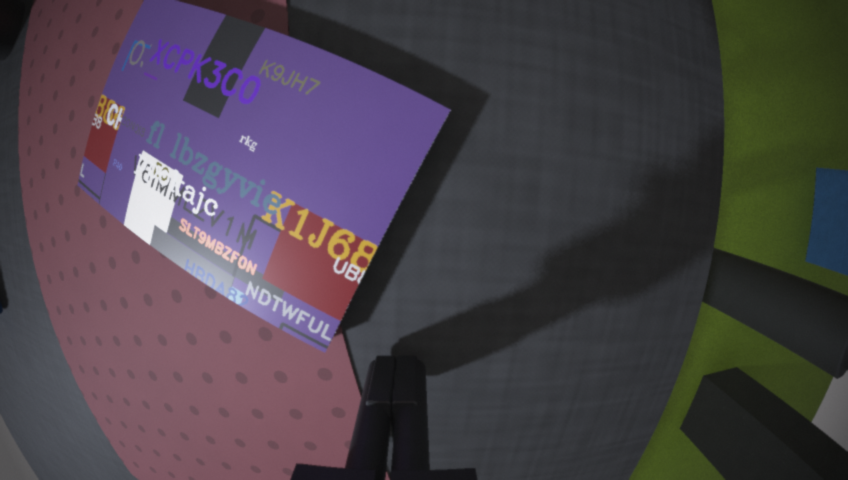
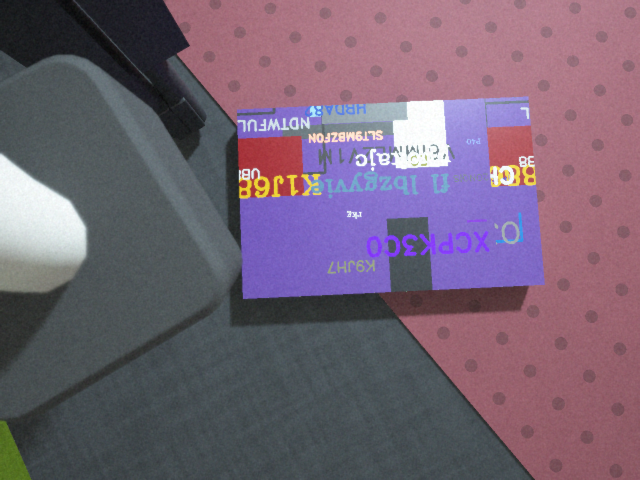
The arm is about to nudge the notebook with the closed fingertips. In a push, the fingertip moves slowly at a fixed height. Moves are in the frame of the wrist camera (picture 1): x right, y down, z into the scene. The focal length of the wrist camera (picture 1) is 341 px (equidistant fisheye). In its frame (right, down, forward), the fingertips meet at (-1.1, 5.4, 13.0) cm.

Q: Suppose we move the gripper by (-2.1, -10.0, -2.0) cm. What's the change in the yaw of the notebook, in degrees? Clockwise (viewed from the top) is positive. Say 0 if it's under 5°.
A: -24

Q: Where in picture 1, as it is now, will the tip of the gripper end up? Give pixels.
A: (333, 110)

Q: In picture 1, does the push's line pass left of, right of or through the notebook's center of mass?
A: Right of it
